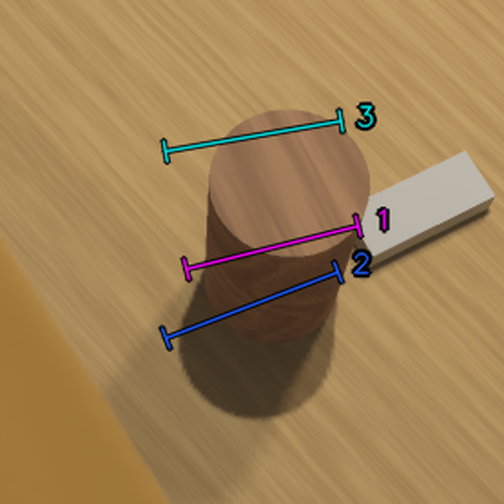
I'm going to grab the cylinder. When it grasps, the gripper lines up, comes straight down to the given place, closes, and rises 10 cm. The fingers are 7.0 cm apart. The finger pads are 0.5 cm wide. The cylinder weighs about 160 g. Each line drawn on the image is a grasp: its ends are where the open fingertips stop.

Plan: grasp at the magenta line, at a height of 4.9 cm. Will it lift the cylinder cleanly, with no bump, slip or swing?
Yes.
